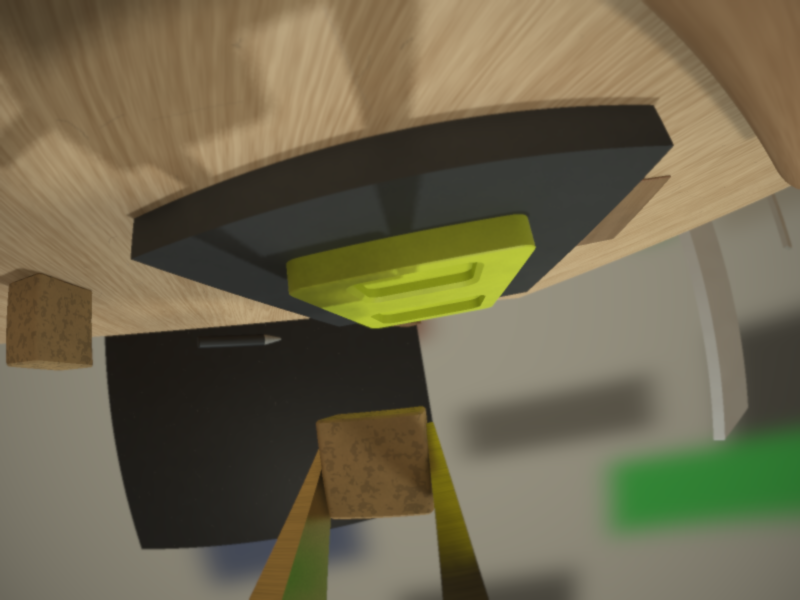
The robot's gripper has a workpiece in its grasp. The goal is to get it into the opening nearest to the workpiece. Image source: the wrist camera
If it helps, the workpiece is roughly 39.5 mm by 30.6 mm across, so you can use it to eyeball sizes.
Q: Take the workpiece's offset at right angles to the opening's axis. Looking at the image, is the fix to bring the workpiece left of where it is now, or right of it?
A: The fix is to bring it right.
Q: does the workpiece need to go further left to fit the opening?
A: no
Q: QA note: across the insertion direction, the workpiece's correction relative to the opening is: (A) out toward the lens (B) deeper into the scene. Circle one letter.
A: A
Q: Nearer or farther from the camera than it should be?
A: farther
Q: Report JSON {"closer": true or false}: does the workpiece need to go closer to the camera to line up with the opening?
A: {"closer": true}
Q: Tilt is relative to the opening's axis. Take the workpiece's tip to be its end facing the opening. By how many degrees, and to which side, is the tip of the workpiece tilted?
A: 2° to the right
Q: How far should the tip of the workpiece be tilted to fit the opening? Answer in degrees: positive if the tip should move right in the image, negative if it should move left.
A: -2°
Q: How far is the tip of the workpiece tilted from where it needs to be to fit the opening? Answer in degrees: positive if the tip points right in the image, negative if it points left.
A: +2°
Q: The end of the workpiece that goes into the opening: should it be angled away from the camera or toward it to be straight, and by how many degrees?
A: Toward the camera, 3°
